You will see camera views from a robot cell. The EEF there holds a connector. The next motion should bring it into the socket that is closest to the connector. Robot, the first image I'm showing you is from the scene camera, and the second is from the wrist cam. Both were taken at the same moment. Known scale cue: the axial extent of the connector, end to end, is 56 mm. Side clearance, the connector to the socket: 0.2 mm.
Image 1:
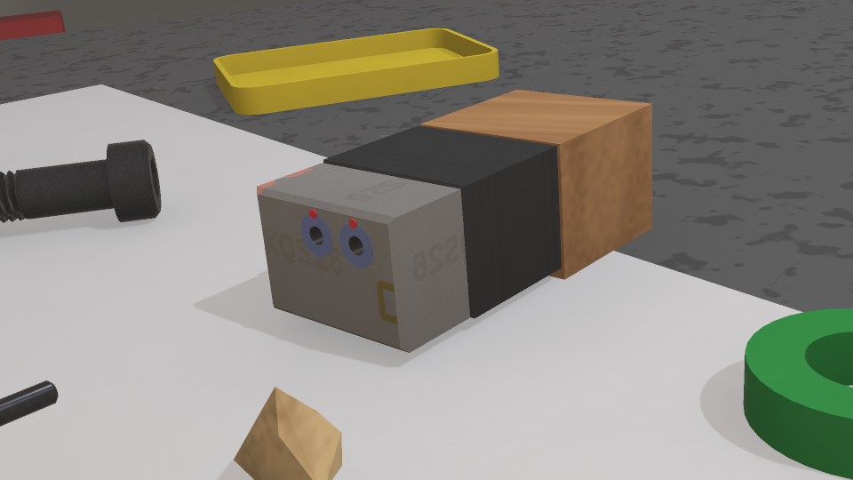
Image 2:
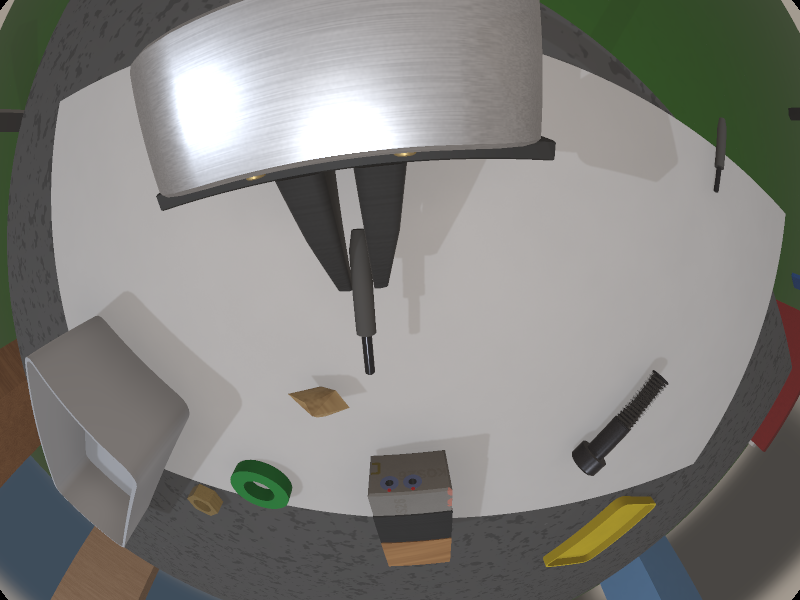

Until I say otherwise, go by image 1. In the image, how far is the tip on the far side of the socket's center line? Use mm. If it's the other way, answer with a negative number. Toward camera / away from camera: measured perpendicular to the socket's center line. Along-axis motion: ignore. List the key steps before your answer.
Image 1: tip at [53, 390], socket at [356, 245]
Image 2: tip at [370, 373], socket at [389, 483]
Let g be the gap along the axis, d the offset away from image 1's camera, and s the offset downward in image 1
s ≈ 1.3 mm
In image 1 it looks 54.2 mm out along the axis: 0.77 g + 0.63 d = 54.2
In image 2 it looks 0.3 mm across the axis (right is positive): 0.95 d - 0.31 s = 0.3
Solving: g = 69.8 mm, d = 0.7 mm
=> 0.7
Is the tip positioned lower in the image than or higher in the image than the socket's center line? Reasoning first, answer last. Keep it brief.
Tip at [53, 390], socket at [356, 245]
Gap along the axis ≈ 69.5 mm
Pushed straight in, it lands at [356, 252]
Its miss has a component of 6.0 px down in the image
Scale that way ≈ 4.81 px/mm
Offset = 6.0 / 4.81 = 1.2 mm
=> Lower
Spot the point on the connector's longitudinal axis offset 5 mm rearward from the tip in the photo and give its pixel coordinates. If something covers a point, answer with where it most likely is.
[24, 402]
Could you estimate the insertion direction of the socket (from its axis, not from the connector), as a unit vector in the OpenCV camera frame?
[0.66, -0.31, 0.69]
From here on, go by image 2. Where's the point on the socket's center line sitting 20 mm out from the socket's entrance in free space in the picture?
[384, 458]
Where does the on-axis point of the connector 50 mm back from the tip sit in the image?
[359, 247]
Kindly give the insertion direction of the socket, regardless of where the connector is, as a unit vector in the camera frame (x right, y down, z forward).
[0.09, 0.94, 0.32]
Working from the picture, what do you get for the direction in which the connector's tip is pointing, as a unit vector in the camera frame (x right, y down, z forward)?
[0.04, 0.94, 0.33]
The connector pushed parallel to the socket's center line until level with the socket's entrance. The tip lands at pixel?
[389, 480]
